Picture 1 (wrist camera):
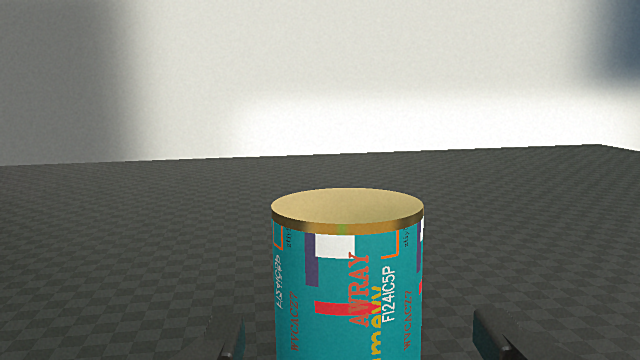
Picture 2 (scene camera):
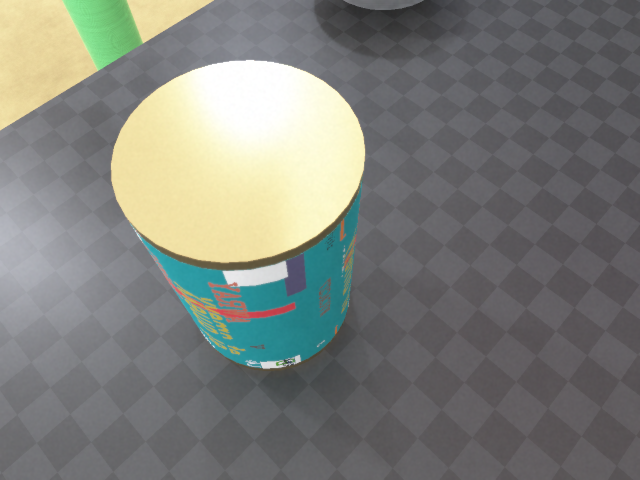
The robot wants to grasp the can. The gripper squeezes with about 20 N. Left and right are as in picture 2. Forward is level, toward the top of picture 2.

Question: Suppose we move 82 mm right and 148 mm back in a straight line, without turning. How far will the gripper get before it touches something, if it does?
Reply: About 102 mm
